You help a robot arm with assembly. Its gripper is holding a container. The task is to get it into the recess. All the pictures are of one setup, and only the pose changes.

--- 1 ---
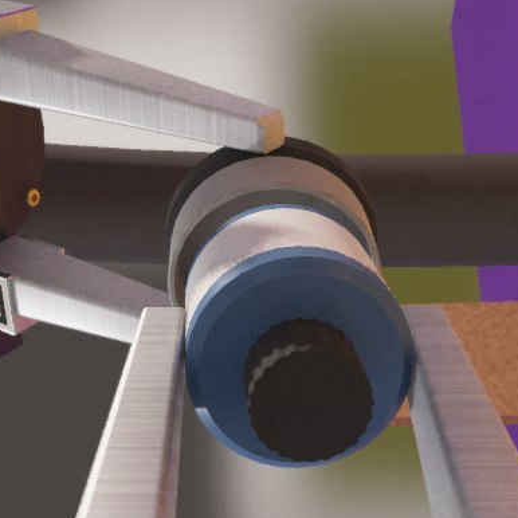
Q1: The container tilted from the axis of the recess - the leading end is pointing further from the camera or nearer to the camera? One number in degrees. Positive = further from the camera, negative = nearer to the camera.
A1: 9
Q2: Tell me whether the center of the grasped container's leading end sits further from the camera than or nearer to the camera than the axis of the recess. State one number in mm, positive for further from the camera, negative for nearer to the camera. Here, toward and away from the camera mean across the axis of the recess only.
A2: -4.3
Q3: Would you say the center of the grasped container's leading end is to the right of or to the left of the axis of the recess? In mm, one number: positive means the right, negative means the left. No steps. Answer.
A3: 0.7

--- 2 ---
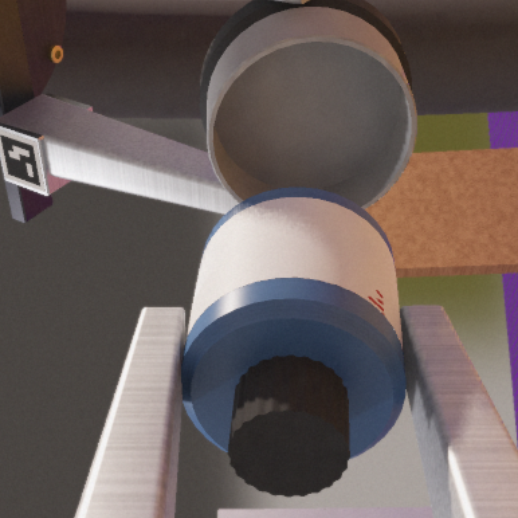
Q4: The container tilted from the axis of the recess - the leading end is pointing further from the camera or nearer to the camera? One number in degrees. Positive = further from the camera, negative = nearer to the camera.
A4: 3
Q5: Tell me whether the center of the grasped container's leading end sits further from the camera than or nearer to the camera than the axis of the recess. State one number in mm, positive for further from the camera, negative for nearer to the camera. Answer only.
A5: 8.3
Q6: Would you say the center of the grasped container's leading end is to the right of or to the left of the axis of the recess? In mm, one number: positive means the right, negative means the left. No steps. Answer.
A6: -6.3

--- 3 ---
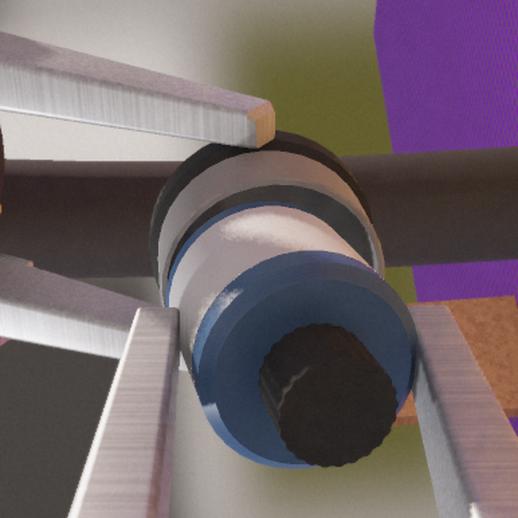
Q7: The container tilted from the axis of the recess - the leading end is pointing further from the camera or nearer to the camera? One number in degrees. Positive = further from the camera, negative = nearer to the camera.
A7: 4
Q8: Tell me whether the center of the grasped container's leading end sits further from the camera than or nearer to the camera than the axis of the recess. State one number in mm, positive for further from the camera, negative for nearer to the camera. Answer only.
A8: -1.3
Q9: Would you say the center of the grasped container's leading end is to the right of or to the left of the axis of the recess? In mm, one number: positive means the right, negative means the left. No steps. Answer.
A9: -2.9

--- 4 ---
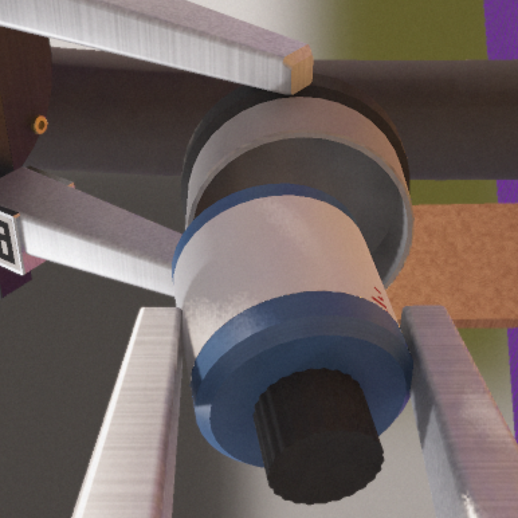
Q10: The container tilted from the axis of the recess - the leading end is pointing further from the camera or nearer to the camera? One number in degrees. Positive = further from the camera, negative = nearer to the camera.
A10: -8
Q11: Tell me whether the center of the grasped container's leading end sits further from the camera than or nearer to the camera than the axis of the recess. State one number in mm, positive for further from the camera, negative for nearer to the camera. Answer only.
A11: 0.0
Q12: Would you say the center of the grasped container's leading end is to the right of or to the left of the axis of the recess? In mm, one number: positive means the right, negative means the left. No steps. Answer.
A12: -6.4

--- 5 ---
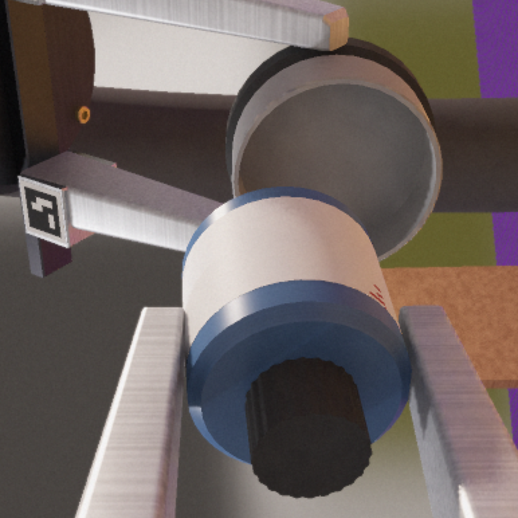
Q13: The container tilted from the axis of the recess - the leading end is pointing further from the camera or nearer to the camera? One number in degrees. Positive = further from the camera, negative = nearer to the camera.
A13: -6
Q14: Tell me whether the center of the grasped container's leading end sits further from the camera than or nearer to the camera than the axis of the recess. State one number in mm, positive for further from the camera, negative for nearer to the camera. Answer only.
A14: 2.7
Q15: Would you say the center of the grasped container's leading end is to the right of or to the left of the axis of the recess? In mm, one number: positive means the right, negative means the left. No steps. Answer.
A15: -13.5

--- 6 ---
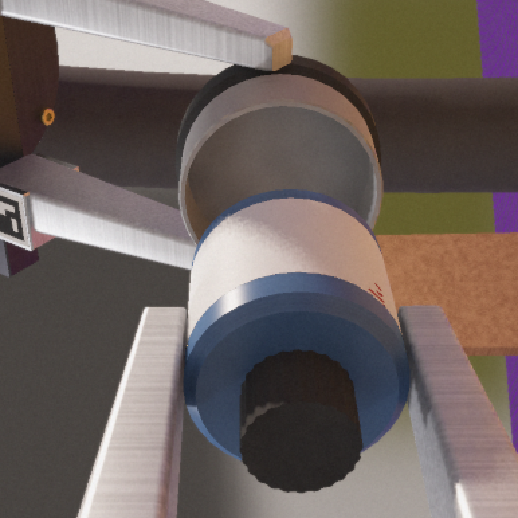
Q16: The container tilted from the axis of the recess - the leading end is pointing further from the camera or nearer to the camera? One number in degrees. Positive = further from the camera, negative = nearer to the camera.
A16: 0
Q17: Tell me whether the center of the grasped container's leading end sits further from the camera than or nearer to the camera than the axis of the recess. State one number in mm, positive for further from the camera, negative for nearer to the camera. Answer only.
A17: 0.0
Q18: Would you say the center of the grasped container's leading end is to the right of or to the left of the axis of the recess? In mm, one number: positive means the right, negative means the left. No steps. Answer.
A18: 0.0

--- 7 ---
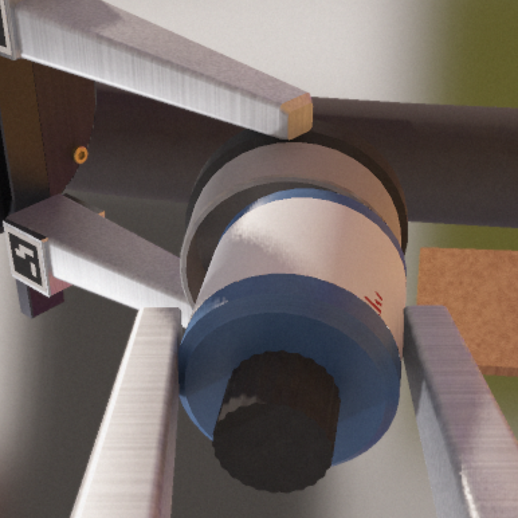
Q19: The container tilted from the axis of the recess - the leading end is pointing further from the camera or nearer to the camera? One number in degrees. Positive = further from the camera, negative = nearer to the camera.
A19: -1
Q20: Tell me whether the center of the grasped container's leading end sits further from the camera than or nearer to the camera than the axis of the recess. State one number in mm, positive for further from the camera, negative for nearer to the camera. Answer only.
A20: -5.3
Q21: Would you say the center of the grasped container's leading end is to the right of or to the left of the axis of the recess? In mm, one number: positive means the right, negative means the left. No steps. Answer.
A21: 3.7

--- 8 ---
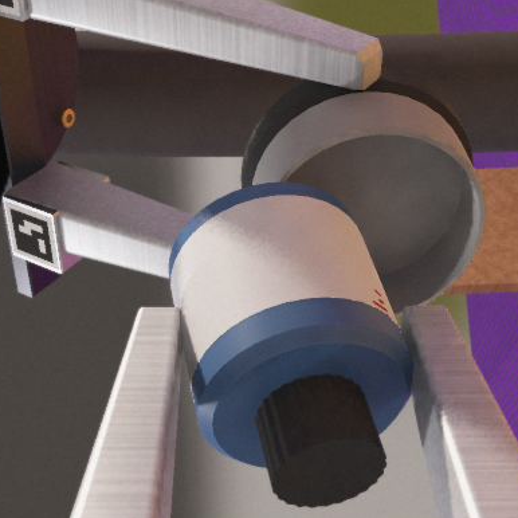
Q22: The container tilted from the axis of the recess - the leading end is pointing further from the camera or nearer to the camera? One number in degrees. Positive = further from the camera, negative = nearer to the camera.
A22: -10
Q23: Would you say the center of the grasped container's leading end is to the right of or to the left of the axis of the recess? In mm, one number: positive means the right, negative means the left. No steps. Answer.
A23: -19.9
